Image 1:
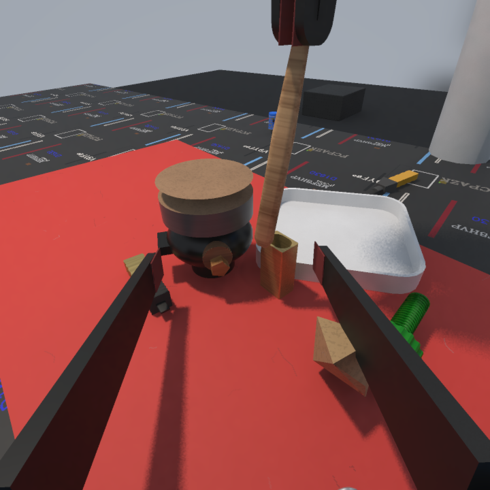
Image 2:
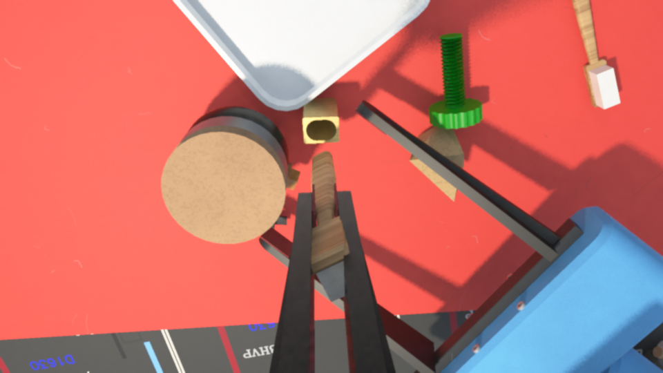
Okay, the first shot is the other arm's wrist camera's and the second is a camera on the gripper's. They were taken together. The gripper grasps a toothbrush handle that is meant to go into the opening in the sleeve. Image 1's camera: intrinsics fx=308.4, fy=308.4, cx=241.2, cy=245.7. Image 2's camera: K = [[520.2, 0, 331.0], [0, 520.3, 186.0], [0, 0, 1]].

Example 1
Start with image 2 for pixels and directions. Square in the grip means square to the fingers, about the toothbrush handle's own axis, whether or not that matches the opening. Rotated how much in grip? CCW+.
+23.7°
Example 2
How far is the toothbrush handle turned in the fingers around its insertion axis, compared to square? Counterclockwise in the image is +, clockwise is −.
23.7°
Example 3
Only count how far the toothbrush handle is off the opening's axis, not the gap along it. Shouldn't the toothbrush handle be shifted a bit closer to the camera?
Yes
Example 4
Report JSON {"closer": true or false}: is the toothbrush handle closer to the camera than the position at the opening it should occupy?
{"closer": false}
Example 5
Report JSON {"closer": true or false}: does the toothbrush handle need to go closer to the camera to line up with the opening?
{"closer": true}
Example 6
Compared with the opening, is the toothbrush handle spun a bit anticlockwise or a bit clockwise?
anticlockwise
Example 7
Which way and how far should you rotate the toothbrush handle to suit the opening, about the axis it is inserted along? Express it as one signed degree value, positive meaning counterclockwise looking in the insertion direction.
-23.7°
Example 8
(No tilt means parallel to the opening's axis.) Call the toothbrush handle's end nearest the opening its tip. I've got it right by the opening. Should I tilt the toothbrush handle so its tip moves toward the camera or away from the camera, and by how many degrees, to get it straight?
Tip toward the camera, 11.2°
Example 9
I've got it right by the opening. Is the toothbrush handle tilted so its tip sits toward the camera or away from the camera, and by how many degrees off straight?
Tip away from the camera, 11.2°
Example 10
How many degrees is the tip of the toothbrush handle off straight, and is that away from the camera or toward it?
11.2°, away from the camera
